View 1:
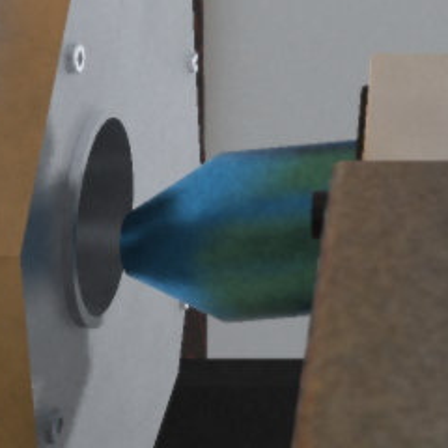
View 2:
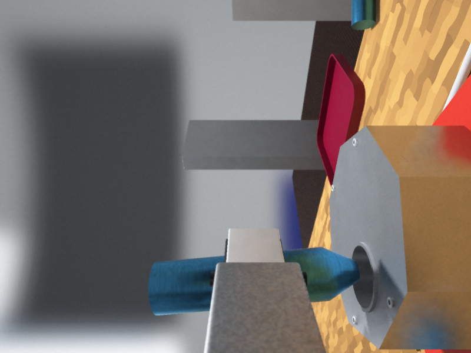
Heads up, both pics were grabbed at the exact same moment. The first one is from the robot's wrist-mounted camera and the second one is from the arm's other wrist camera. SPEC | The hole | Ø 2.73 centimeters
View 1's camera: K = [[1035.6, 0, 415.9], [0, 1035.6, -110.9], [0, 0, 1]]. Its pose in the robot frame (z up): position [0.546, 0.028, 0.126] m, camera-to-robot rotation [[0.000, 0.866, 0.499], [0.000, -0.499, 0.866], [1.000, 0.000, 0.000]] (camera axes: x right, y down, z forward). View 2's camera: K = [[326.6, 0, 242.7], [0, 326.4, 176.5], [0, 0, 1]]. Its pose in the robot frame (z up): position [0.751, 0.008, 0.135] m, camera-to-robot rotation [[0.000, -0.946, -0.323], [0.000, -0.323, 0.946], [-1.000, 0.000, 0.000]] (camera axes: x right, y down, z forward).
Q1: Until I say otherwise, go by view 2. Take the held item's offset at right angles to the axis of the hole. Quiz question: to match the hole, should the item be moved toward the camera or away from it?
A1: Away from it

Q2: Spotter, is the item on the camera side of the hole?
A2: Yes

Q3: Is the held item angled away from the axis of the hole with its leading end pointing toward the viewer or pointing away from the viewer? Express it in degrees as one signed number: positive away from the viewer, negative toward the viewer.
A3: -4.4

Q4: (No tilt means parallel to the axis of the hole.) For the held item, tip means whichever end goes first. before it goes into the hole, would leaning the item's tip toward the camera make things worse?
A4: yes

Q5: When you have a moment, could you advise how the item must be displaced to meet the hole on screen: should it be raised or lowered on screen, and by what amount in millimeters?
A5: Lowered, 2.5 mm

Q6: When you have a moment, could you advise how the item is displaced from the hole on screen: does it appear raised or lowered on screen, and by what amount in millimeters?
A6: Raised, 2.5 mm

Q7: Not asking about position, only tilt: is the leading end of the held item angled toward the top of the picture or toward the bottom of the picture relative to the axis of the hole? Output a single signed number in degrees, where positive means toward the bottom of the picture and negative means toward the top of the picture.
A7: -4.8

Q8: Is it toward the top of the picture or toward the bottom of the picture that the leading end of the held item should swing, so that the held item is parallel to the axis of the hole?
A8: down
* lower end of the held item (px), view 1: [130, 244]
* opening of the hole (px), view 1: [107, 214]
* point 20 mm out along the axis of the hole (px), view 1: [246, 214]
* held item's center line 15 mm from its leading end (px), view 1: [232, 234]
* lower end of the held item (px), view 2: [356, 270]
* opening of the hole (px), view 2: [361, 276]
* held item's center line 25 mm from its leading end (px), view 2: [300, 275]
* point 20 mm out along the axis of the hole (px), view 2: [316, 276]
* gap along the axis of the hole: 3.1 mm
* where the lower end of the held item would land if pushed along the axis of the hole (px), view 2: [363, 270]
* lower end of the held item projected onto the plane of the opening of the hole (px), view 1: [108, 244]

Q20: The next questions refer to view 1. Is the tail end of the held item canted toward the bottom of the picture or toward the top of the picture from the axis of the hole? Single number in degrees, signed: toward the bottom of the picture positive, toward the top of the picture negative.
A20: -4.9

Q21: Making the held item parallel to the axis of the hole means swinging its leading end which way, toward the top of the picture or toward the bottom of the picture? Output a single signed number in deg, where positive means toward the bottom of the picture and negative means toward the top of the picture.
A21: -4.9
